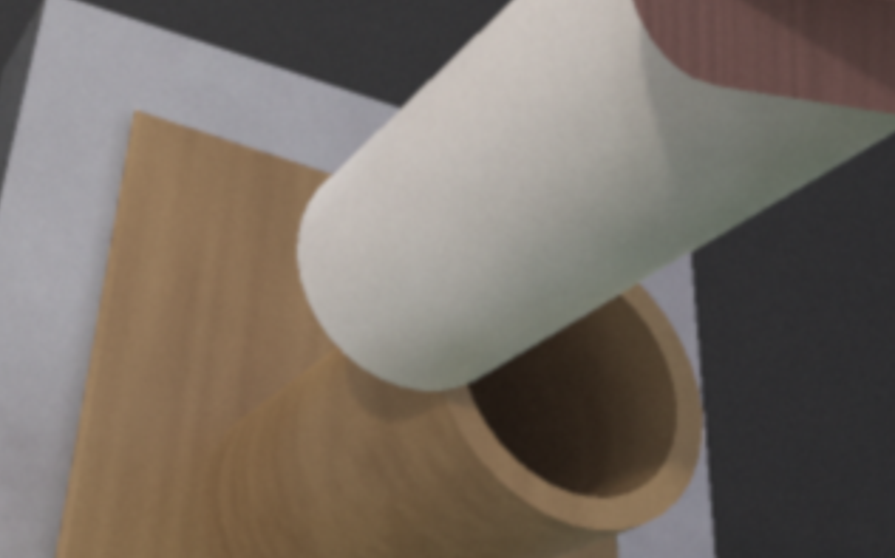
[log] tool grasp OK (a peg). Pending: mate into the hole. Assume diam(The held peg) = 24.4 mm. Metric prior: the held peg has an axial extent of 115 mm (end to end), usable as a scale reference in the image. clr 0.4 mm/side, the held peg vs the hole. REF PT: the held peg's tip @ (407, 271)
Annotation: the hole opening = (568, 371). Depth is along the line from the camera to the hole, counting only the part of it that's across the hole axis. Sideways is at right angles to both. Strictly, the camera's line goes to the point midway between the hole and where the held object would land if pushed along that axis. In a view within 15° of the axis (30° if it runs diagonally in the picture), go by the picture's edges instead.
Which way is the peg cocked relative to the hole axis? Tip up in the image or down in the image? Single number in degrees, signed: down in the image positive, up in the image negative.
0

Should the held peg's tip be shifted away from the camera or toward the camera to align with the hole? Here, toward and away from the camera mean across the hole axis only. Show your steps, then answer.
Tip at (407, 271), hole at (568, 371)
Gap along the axis ≈ 1.1 mm
Pushed straight in, it lands at (403, 275)
Its miss has a component of 80.1 px toward the camera
Scale that way ≈ 7.62 px/mm
Offset = 80.1 / 7.62 = 10.5 mm
Answer: Away

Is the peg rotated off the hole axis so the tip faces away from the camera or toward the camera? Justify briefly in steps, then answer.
If it were straight, the peg would be seen about 36° from end-on
It's seen about 33° from end-on
Its tail end leans 36 - 33 = 3° toward the camera, so its tip points away from the camera
Answer: Away
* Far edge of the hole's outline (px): (642, 318)
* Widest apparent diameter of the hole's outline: 264 px
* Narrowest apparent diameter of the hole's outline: 188 px
